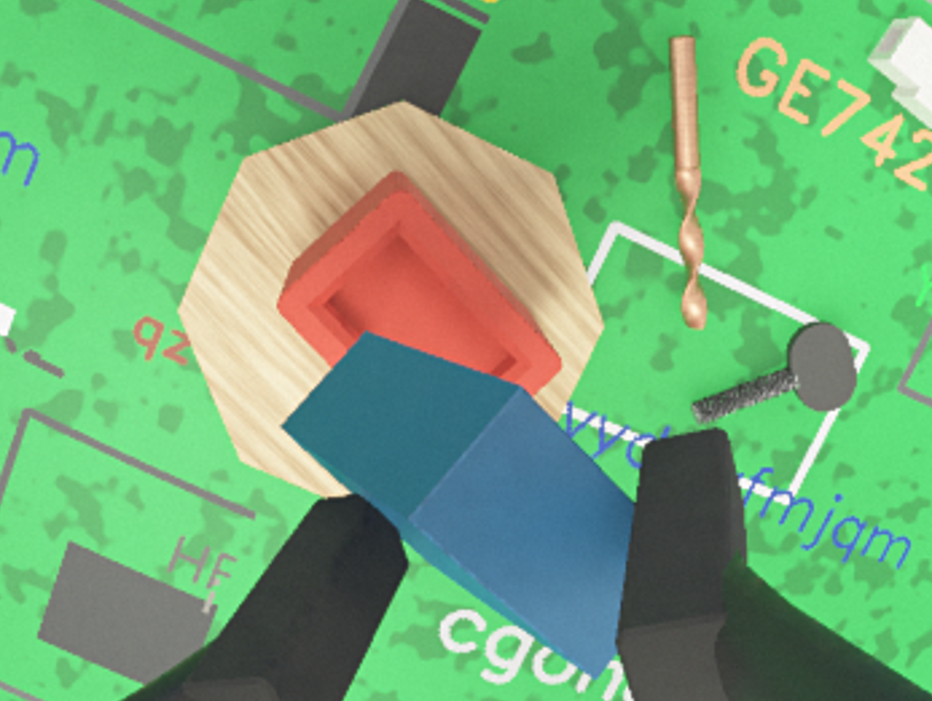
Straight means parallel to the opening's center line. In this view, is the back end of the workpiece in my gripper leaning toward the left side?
No
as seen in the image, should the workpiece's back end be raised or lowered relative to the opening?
it should be lowered.
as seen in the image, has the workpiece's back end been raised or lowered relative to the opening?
it's been raised.
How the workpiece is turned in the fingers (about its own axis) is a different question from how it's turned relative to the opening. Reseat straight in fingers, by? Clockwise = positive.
+27.3°
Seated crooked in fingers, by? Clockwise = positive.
-27.3°
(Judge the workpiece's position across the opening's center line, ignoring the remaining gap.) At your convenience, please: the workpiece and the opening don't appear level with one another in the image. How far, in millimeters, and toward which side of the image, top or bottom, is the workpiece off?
Toward the bottom, 5.7 mm
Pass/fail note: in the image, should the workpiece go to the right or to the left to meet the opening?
To the right
